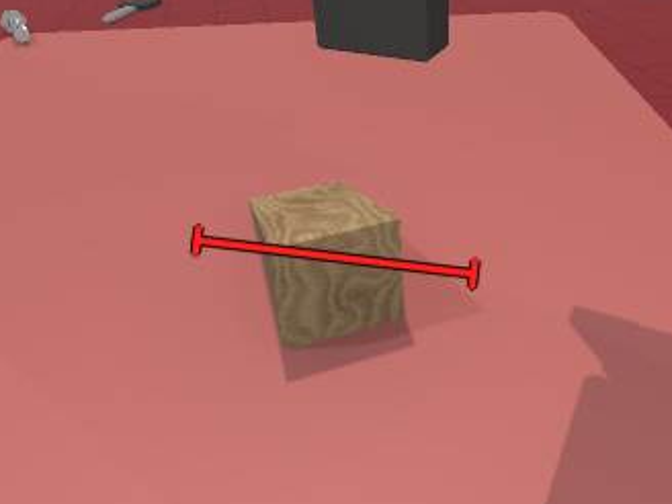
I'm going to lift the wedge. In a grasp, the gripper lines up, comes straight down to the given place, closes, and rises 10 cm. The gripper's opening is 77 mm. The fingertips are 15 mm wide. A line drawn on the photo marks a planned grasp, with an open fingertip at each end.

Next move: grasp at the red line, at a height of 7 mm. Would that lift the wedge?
Yes.
